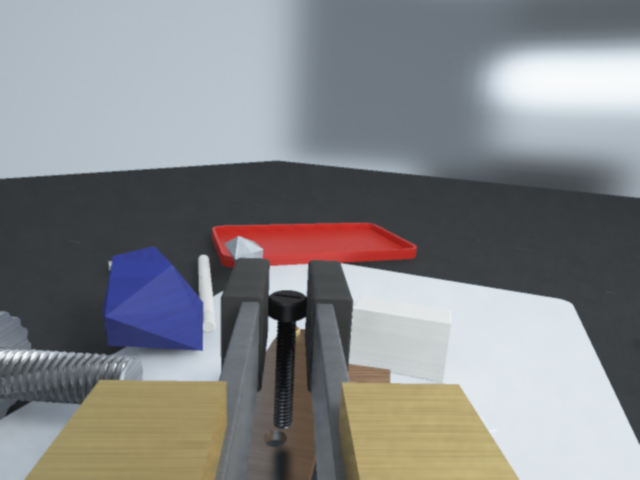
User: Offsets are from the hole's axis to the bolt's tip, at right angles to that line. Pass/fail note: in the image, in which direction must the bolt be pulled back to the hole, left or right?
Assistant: Left

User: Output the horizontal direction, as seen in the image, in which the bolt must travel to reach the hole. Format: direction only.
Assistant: left
